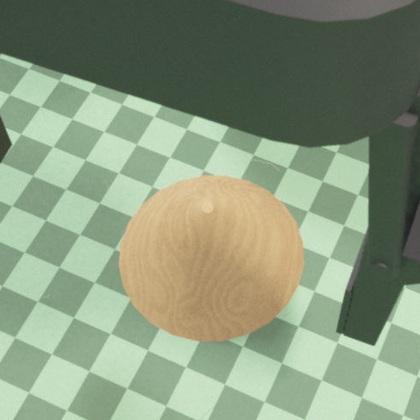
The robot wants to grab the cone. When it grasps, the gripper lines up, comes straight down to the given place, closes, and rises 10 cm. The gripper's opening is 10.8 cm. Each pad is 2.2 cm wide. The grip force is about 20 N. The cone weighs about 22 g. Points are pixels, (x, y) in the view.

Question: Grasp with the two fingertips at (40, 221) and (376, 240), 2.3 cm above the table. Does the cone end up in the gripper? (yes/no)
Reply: no
